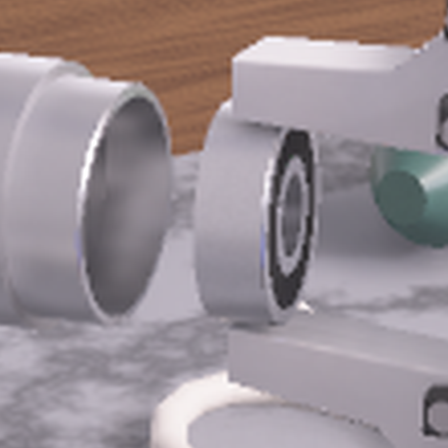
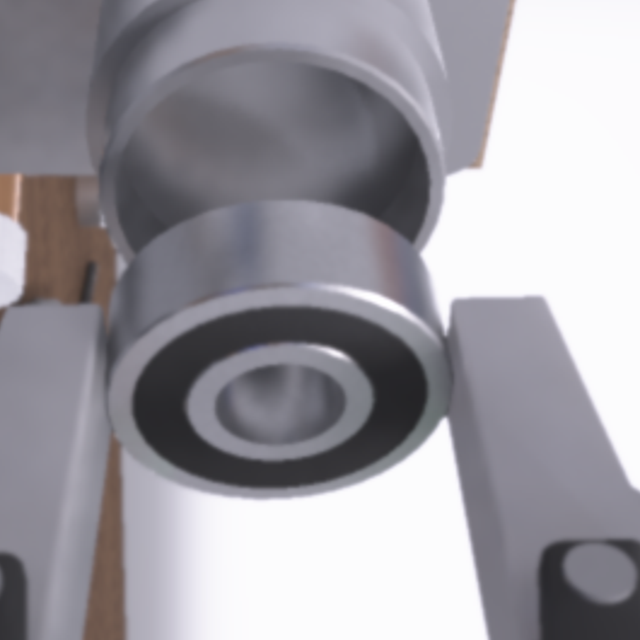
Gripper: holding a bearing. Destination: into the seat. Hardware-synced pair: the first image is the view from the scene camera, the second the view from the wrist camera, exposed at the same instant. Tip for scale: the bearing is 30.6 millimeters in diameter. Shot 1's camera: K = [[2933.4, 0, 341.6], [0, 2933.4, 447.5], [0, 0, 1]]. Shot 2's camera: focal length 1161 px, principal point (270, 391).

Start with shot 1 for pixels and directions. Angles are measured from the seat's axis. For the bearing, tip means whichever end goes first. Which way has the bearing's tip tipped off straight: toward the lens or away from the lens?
Toward the lens, by 4°.
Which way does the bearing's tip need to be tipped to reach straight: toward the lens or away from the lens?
Away from the lens, by 4°.
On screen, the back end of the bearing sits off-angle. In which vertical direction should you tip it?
Down
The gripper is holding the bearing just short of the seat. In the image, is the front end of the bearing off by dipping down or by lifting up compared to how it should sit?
down
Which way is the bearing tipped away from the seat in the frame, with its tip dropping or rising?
dropping
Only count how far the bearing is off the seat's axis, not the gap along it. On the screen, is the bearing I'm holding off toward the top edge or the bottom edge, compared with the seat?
top
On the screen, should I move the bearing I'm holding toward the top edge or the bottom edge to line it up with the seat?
bottom
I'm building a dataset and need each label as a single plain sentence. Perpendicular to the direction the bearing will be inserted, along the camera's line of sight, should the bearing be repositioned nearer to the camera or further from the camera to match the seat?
It should be repositioned nearer to the camera.
